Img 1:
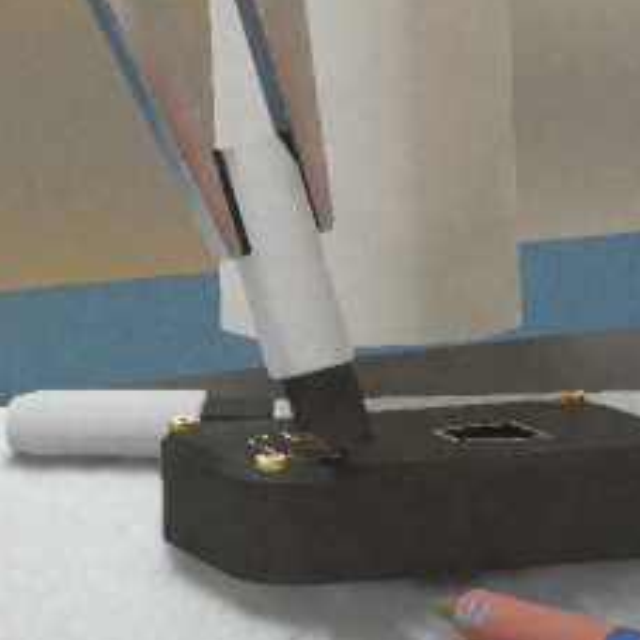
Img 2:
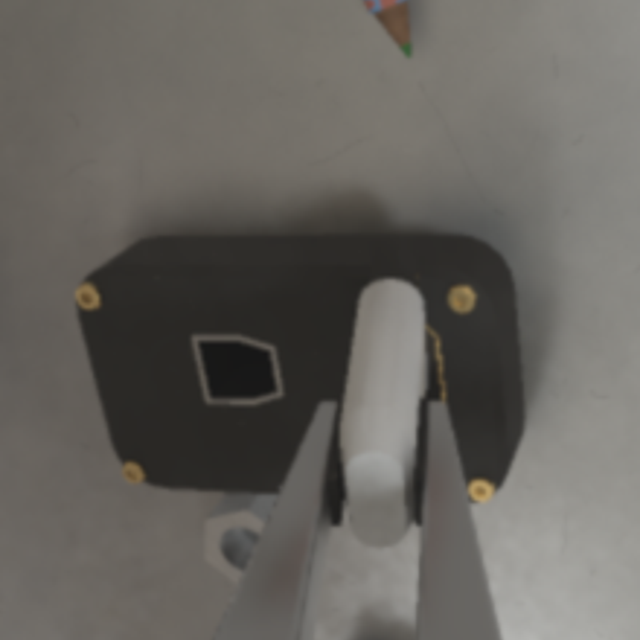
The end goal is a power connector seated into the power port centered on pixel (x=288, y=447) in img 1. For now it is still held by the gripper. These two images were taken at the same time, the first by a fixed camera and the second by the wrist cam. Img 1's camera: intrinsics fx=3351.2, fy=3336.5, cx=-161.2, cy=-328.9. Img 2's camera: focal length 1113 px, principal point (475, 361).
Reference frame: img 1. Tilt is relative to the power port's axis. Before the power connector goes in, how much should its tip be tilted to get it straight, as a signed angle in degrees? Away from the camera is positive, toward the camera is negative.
+7°

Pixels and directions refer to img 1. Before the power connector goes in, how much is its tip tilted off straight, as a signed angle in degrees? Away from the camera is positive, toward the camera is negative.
-7°

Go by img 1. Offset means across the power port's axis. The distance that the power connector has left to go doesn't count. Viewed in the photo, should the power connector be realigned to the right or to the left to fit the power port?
Left

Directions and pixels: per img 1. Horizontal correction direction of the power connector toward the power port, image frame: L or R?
L

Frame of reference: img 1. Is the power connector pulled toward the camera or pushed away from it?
pulled

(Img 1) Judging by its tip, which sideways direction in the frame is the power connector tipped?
Right

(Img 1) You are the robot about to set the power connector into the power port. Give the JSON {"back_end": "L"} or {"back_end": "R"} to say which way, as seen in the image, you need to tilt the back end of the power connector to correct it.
{"back_end": "R"}

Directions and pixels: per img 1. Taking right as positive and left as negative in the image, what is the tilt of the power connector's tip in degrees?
16°
